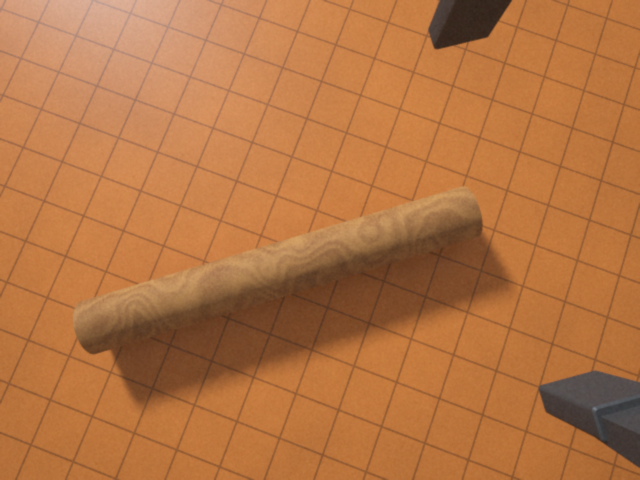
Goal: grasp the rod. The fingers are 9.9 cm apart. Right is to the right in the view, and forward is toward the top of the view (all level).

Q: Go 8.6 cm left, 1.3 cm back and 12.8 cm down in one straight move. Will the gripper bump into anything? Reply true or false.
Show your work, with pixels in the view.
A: Path of the gripper's tip: (512, 203) to (262, 273)
Height above the table: 13.4 cm to 0.6 cm
Nothing is in the way.
Answer: false
